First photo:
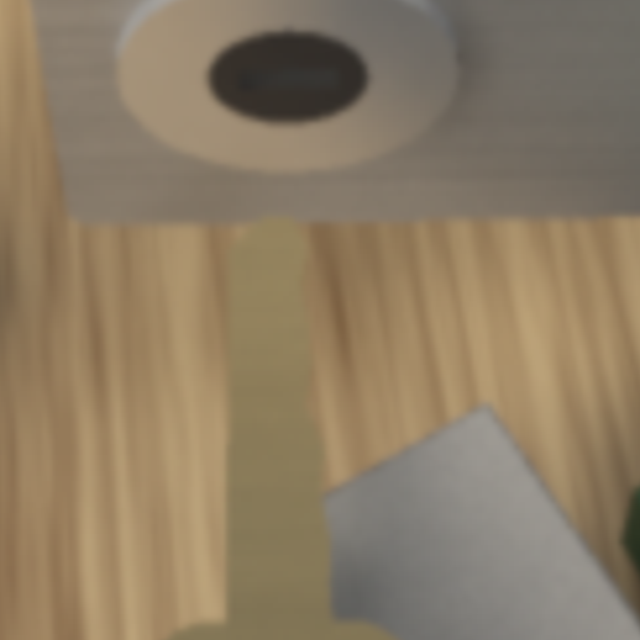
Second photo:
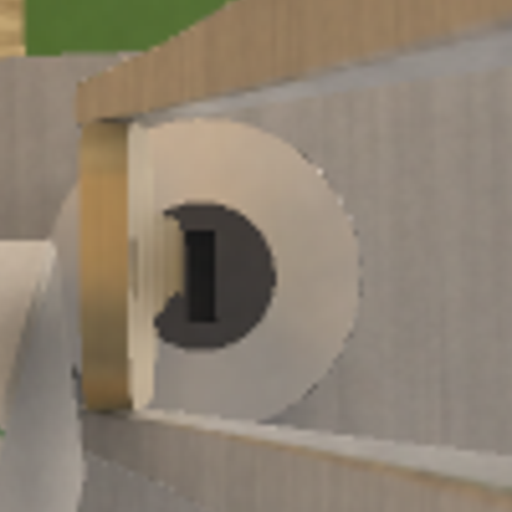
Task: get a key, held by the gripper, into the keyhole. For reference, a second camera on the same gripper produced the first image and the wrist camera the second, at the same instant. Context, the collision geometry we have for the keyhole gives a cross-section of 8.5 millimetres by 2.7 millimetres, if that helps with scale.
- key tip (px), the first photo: (277, 223)
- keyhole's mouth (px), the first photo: (287, 78)
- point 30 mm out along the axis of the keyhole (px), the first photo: (291, 405)
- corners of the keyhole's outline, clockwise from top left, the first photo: (237, 70), (337, 68), (337, 86), (238, 88)
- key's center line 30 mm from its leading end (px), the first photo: (279, 576)
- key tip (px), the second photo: (171, 266)
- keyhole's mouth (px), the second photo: (200, 276)
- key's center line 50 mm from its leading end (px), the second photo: (107, 267)
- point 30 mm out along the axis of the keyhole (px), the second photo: (160, 278)
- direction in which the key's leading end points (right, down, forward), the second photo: [0.14, -0.02, 0.99]
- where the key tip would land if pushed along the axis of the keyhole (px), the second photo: (188, 266)
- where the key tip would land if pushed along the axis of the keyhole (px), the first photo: (276, 86)
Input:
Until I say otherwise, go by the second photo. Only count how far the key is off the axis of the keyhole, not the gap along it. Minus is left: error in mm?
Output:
-1 mm
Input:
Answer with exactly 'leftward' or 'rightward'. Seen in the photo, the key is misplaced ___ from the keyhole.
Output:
leftward
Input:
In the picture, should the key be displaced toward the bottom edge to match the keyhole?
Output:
Yes
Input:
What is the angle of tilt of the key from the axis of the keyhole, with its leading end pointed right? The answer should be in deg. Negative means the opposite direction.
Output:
-2
